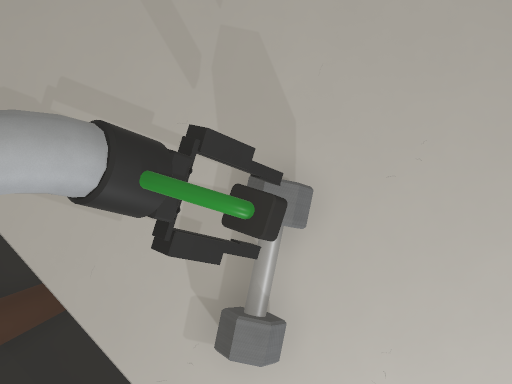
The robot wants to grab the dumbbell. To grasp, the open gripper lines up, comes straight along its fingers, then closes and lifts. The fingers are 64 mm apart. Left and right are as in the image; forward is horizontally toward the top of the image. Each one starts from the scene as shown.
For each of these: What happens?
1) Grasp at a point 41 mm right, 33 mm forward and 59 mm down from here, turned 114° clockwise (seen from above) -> It slips out as the fingers close.
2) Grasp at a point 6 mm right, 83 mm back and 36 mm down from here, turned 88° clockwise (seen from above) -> It slips out of the fingers as they lift.
